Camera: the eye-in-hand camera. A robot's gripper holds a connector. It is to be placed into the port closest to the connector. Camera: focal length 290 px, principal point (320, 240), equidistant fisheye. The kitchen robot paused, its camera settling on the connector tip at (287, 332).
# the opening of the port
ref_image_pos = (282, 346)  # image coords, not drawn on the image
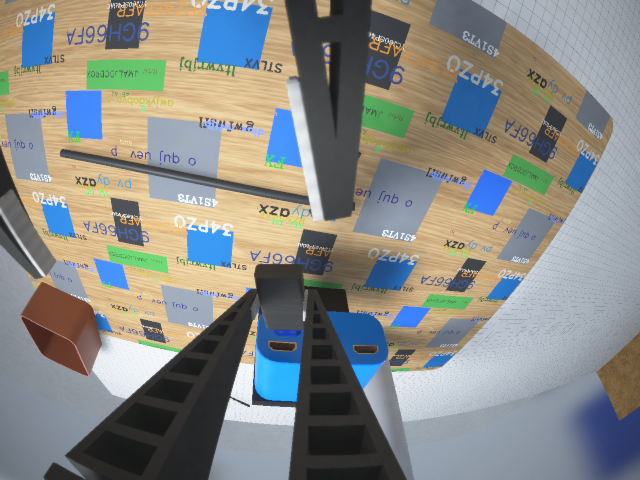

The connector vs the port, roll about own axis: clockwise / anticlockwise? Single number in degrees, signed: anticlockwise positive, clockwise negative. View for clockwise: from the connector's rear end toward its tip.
-3.6
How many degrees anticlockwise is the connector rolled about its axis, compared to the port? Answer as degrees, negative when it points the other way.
-3.6
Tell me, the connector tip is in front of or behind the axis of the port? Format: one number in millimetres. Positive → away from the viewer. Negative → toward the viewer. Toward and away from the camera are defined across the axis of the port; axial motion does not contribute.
+1
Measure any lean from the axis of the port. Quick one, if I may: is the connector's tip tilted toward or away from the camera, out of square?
Away
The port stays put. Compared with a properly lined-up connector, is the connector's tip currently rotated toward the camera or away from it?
The tip is rotated 4.1° away from the camera.
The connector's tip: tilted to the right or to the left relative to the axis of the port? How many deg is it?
right, 10.7°
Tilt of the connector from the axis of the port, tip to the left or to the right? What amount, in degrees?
right, 10.7°
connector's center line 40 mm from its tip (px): (280, 283)
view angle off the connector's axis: 31.9°
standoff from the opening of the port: 14 mm
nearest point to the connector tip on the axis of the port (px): (284, 333)
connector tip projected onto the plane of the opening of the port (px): (285, 345)
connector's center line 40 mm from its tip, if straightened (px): (298, 280)
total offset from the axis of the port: 2 mm
